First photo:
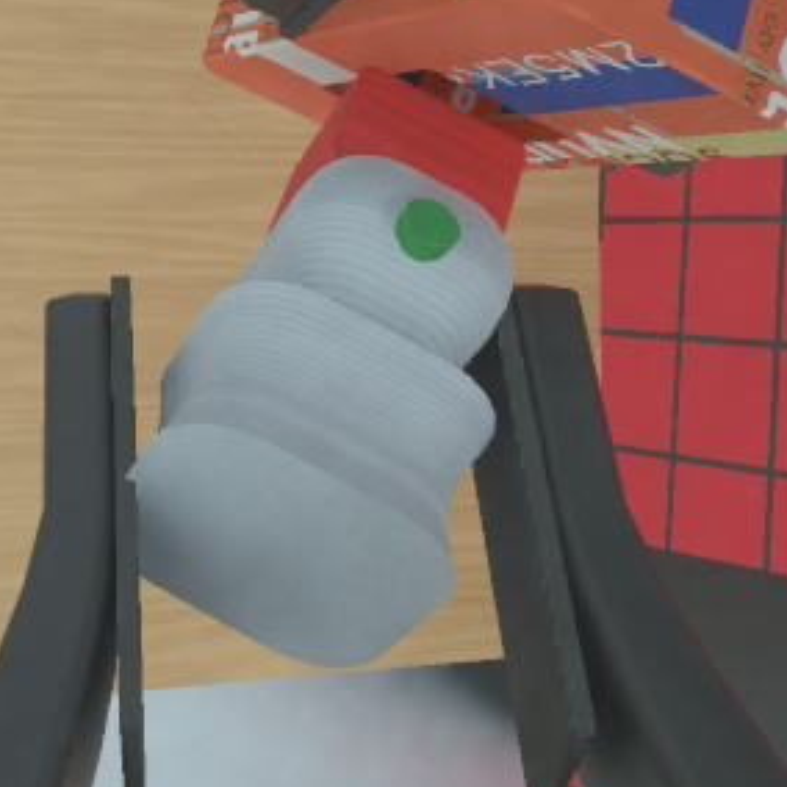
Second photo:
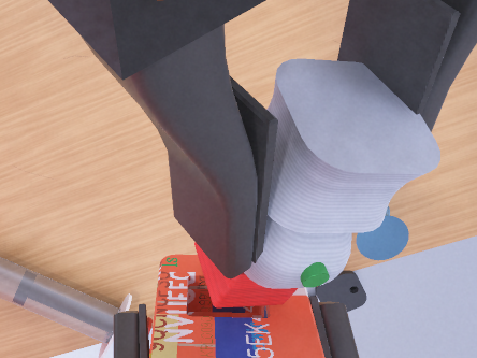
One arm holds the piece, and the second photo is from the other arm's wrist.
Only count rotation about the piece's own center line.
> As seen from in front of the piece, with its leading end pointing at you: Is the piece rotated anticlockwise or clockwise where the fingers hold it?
anticlockwise
